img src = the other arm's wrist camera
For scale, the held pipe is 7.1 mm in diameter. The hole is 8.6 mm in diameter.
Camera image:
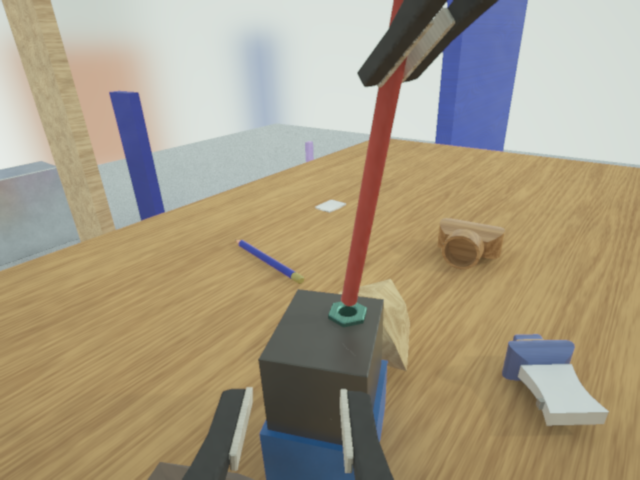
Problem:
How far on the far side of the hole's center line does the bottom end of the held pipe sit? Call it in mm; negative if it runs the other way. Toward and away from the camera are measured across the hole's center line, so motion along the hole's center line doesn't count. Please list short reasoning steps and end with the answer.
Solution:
Leading end at (348, 300), hole at (347, 310)
Gap along the axis ≈ 7.3 mm
Pushed straight in, it lands at (349, 313)
Its miss has a component of 3.3 px towards the camera
Scale that way ≈ 1.33 px/mm
Offset = 3.3 / 1.33 = 2.5 mm
Final answer: -2.5
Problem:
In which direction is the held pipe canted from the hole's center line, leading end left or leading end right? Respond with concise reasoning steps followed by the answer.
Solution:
Leading end at (348, 300)
50 mm back along its center line: (367, 201)
If it were straight, that would be at (348, 192)
The difference has a component of 18.8 px right
At about 2.65 px/mm, that's 18.8 / 2.65 = 7.1 mm
Its top leans asin(7.1 / 50) = 8° that way, so its leading end points left
Final answer: left
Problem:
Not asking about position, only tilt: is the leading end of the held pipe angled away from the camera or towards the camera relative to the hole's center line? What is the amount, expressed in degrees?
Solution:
away, 8°
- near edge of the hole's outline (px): (347, 316)
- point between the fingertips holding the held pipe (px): (385, 79)
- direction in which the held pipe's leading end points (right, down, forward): [-0.10, 0.82, 0.57]
